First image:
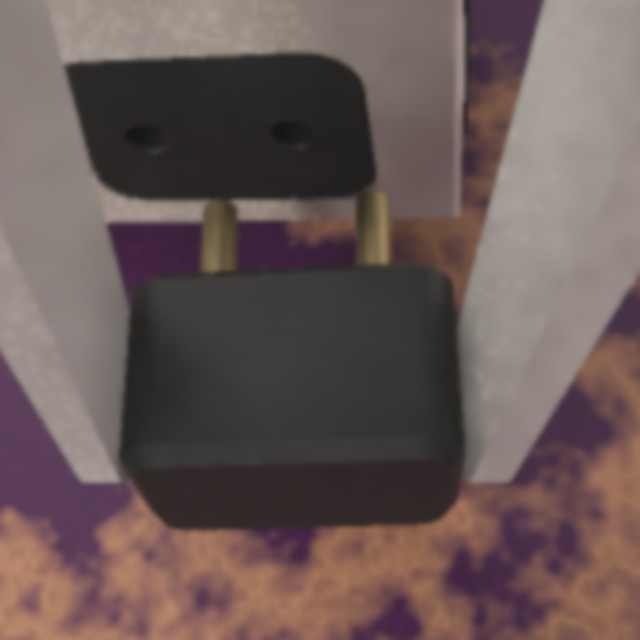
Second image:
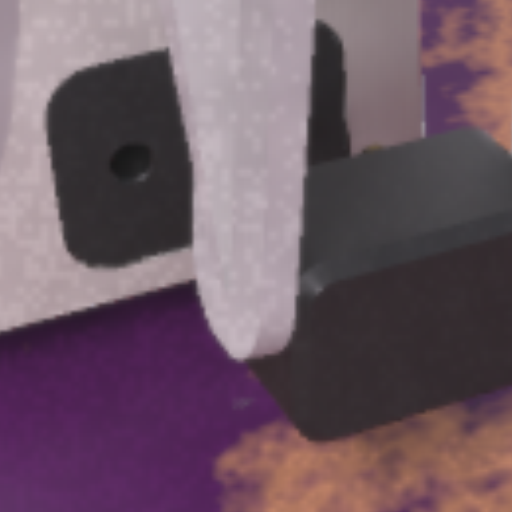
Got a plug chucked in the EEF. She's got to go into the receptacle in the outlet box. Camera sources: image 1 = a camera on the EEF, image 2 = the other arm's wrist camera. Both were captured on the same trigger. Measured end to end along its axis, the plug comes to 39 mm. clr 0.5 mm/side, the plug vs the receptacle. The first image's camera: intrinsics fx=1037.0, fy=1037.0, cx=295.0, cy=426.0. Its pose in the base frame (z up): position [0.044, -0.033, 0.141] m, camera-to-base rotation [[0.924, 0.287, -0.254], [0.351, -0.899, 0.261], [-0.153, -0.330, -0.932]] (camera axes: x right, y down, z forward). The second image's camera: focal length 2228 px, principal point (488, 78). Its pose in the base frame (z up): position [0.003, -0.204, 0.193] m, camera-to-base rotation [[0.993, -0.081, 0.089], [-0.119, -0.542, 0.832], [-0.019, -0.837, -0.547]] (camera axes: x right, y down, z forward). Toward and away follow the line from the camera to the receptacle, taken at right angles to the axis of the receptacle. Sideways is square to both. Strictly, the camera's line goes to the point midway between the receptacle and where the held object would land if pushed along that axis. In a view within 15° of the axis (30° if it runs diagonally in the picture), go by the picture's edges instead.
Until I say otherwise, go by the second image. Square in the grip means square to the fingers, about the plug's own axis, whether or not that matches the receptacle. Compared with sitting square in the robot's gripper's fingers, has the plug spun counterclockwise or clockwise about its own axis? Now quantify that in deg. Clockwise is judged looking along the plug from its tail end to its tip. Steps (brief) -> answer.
Across its tip, its midline runs from (217, 196) to (385, 154)
Square in the fingers, that would run from (217, 189) to (385, 160)
So it's rolled about 5° counterclockwise
=> counterclockwise, 5 degrees
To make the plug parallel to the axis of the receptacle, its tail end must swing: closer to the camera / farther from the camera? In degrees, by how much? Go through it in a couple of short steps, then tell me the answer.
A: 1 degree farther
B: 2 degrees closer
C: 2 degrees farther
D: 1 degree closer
Tip at (303, 175)
30 mm back along its center line: (408, 289)
If it were straight, that would be at (388, 312)
The difference has a component of 8.4 px closer to the camera
At about 6.37 px/mm, that's 8.4 / 6.37 = 1.3 mm
Its tail end leans asin(1.3 / 30) = 2° that way, so its tip points farther from the camera
=> C
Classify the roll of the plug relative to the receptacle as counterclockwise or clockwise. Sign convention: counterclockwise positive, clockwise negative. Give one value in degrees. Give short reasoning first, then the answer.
Across its tip, its midline runs from (217, 196) to (385, 154)
Matched to the receptacle, that would run from (217, 202) to (385, 149)
So it's rolled about 4° clockwise
=> -4
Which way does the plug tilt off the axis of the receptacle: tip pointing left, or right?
left
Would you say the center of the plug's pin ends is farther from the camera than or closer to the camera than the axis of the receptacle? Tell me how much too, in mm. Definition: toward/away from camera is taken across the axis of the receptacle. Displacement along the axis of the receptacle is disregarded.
farther, 5.8 mm
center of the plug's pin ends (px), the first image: (296, 202)
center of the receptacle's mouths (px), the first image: (219, 137)
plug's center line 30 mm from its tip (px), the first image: (296, 421)
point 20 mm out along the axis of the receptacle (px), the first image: (202, 278)
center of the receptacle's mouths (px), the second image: (204, 145)
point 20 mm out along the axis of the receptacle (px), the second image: (253, 232)
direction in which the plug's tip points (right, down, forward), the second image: [-0.47, -0.41, 0.78]
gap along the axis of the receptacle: 8.2 mm
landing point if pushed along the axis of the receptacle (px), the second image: (281, 141)
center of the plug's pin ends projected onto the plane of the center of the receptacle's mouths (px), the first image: (301, 146)
